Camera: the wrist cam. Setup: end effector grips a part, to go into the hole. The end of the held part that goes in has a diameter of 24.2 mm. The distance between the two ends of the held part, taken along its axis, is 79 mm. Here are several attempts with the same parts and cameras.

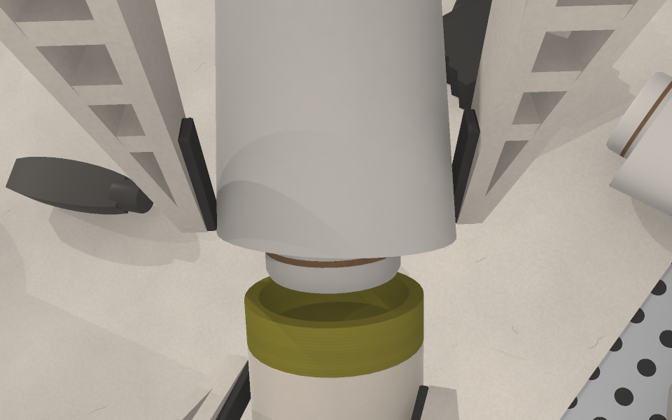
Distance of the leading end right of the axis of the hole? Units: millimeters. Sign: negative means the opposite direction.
0.1
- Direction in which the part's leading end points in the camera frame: [0.03, 0.97, 0.24]

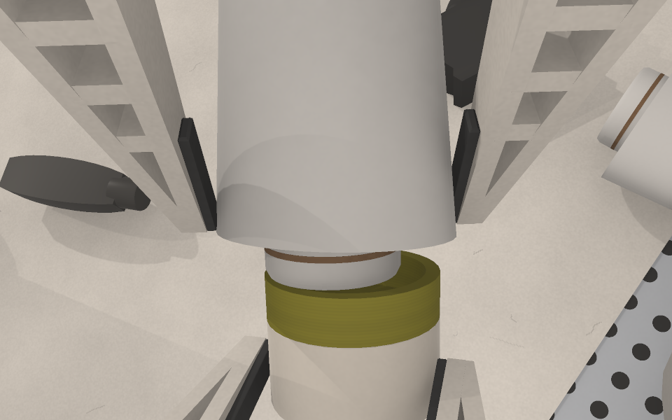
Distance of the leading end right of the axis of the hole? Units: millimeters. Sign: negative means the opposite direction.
-3.4
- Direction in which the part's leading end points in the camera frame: [0.03, 0.98, 0.19]

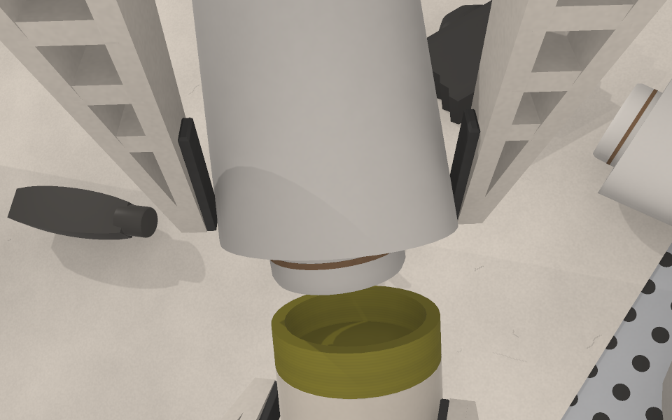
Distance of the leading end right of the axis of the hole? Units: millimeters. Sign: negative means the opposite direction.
-2.3
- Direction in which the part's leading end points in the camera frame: [0.13, 0.96, 0.25]

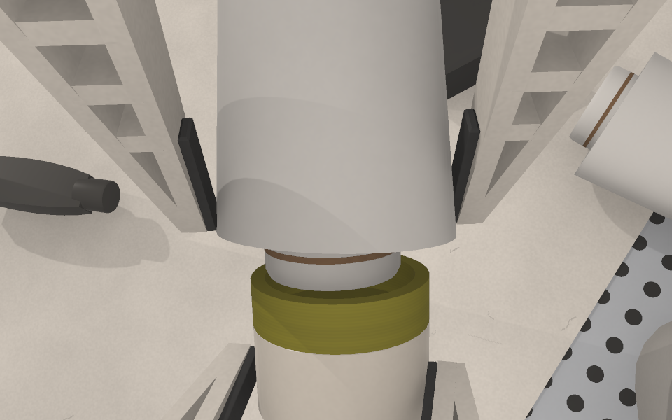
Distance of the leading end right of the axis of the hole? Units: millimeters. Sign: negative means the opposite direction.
-1.1
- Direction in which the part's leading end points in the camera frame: [0.03, 0.98, 0.20]

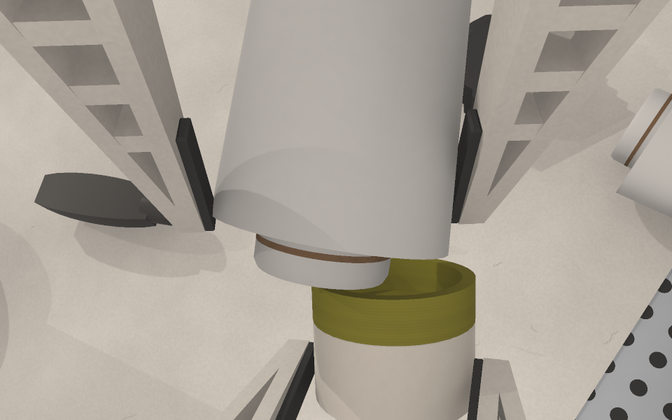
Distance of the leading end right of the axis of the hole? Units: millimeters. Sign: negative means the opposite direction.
-13.4
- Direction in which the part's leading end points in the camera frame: [-0.14, 0.98, 0.15]

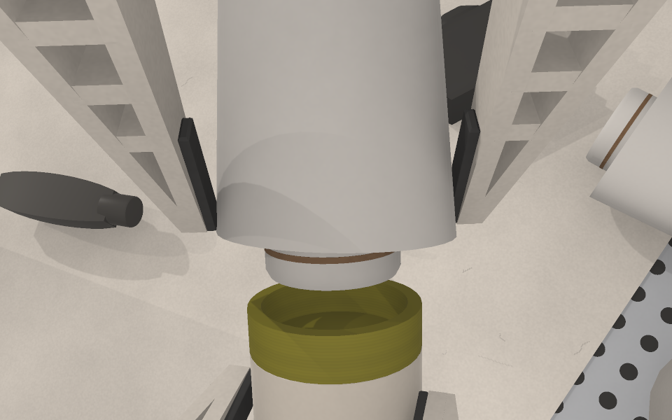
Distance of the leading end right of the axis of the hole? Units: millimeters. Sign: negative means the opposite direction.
0.0
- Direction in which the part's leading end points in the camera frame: [0.03, 0.98, 0.19]

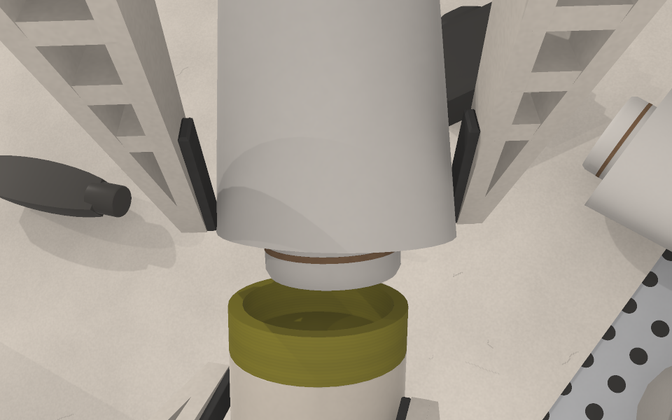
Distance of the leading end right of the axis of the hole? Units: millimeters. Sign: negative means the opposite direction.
2.6
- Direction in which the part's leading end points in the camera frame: [0.03, 0.98, 0.19]

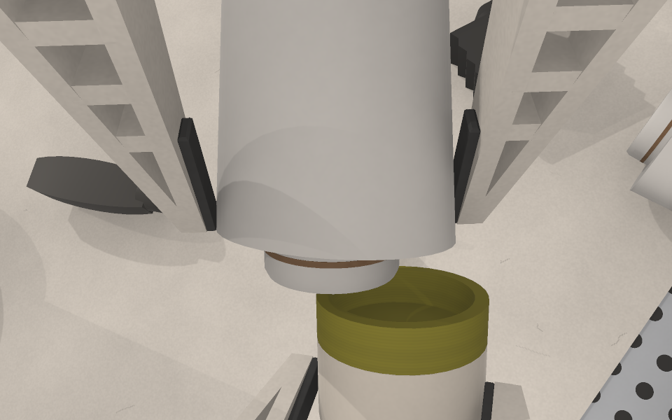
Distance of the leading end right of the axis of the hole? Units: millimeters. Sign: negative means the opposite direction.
-12.7
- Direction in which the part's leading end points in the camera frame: [0.00, 0.97, 0.25]
